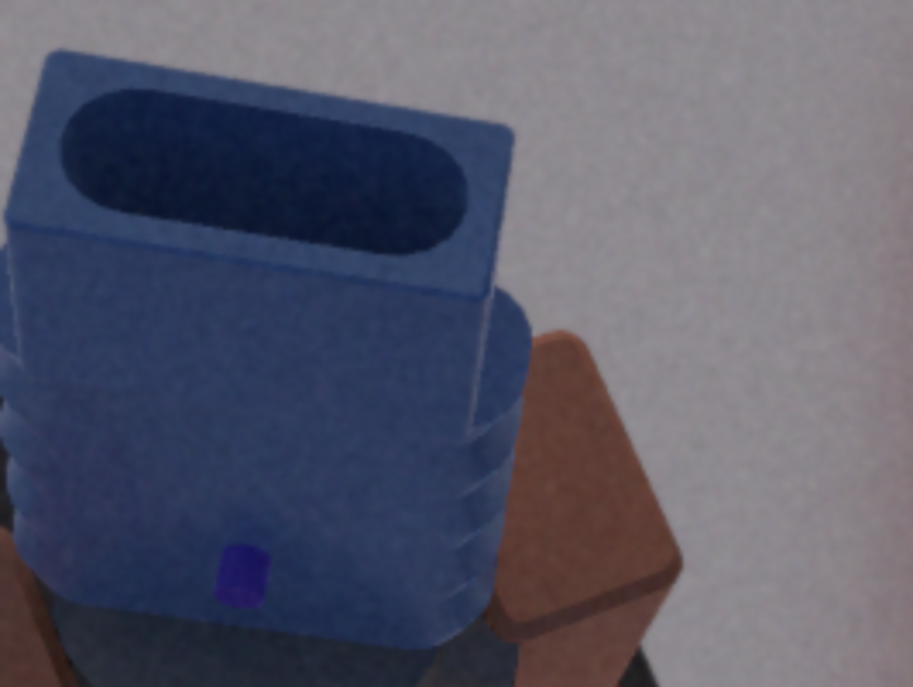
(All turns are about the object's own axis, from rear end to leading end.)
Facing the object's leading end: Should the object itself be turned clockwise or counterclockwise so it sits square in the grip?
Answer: counterclockwise
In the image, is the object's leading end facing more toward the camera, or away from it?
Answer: toward
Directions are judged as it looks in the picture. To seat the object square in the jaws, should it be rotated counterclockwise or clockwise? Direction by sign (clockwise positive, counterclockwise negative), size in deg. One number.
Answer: -31
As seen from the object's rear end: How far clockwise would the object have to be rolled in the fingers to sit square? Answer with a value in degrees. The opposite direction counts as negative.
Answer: +31
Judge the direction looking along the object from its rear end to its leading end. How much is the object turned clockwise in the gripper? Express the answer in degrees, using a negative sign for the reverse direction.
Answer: -31
